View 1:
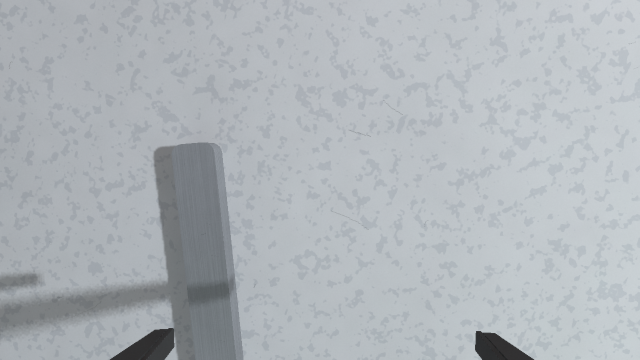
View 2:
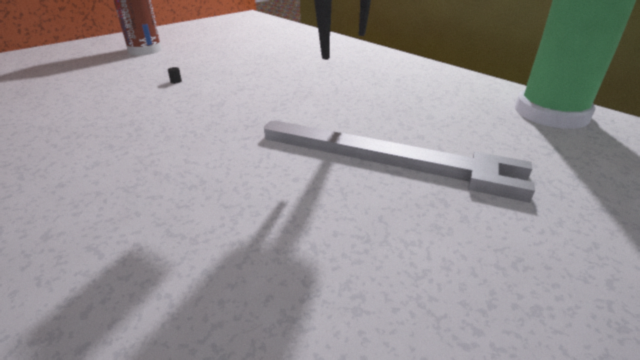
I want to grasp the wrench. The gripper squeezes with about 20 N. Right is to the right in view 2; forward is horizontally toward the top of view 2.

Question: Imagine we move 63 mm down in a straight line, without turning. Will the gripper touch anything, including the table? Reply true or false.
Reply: false
